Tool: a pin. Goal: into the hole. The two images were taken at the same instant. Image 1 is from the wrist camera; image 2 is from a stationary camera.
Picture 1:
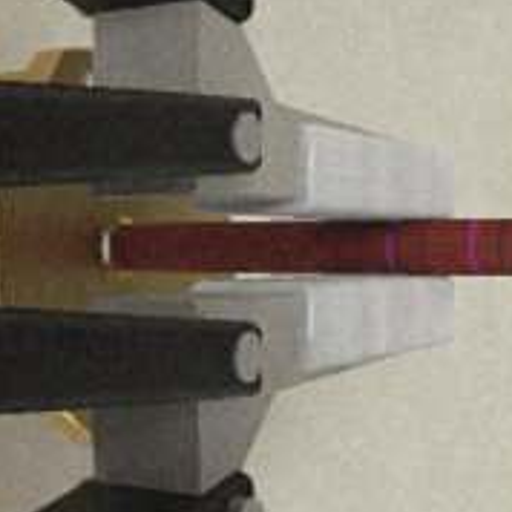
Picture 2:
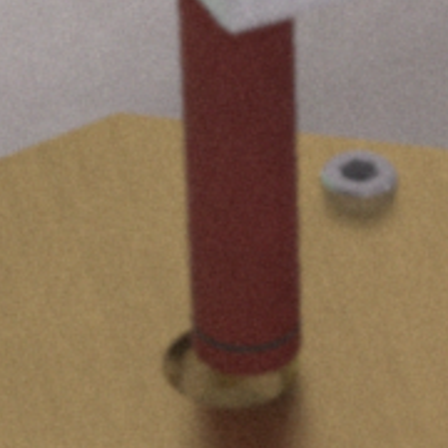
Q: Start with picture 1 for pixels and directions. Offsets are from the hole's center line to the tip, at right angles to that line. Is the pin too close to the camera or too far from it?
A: Too close
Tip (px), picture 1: (123, 247)
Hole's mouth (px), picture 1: (121, 247)
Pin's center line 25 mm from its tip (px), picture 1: (269, 247)
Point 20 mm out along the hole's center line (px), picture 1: (234, 247)
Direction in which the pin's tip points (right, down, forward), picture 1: [-0.92, 0.00, 0.40]
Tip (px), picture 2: (247, 342)
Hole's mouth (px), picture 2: (231, 363)
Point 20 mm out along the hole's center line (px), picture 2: (222, 122)
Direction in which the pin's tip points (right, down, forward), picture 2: [-0.12, 0.73, 0.67]
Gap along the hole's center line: 0.0014 m
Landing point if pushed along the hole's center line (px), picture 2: (247, 358)
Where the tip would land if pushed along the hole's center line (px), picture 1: (116, 247)

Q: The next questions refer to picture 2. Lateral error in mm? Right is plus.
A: 1.1 mm

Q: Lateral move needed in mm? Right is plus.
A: -1.1 mm

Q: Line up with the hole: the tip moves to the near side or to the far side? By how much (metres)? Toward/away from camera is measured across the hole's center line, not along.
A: Near side, 0.0005 m
